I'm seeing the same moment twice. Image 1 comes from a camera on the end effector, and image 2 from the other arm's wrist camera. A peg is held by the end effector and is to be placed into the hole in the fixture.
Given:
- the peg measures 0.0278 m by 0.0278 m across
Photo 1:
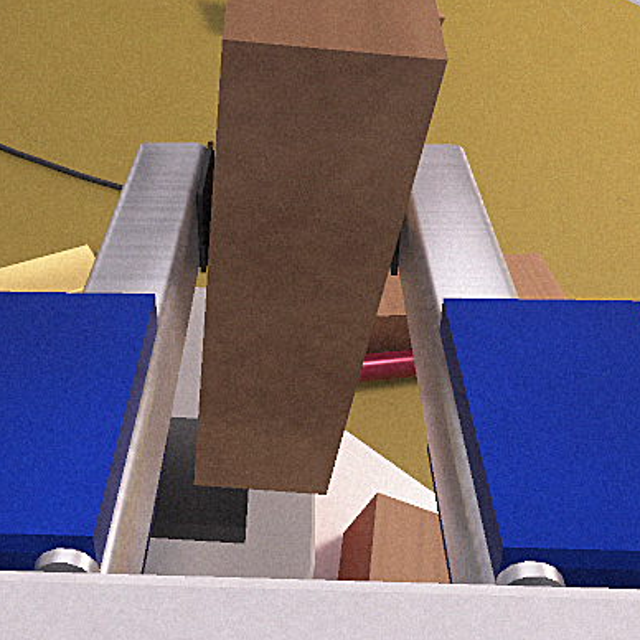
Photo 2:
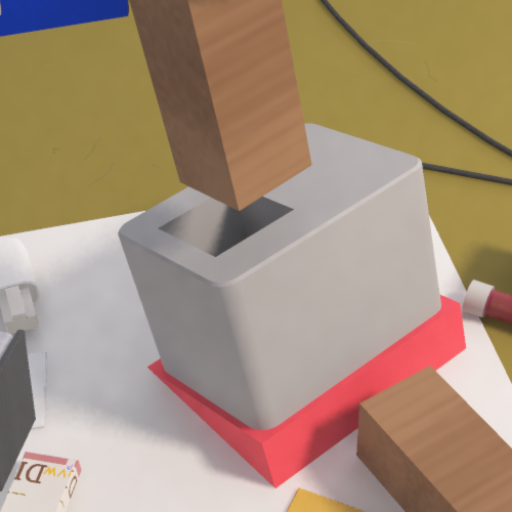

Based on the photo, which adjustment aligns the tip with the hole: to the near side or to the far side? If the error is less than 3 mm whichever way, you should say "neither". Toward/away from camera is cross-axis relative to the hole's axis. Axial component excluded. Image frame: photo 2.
Far side
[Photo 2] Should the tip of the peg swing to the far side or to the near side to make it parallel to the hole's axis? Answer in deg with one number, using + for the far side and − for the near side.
-3
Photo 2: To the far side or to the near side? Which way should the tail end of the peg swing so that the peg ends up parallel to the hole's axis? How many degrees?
Far side, 3°
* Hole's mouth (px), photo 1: (183, 475)
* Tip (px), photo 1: (262, 431)
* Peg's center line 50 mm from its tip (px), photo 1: (286, 283)
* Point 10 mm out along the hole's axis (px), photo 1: (181, 452)
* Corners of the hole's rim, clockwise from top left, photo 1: (127, 414), (253, 421), (245, 543), (104, 534)
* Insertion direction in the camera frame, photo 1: [-0.03, 0.74, 0.68]
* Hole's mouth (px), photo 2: (225, 218)
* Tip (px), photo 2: (245, 173)
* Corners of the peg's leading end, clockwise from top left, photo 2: (180, 182), (250, 139), (312, 165), (239, 211)
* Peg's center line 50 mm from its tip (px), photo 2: (206, 7)
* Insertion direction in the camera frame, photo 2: [0.21, 0.76, 0.61]
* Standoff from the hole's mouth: 21.0 mm
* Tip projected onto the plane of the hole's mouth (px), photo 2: (260, 235)
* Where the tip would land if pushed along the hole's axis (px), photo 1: (260, 480)
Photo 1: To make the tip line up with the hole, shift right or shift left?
Left
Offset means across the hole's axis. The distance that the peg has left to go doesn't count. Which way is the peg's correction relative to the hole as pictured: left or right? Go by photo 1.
Left
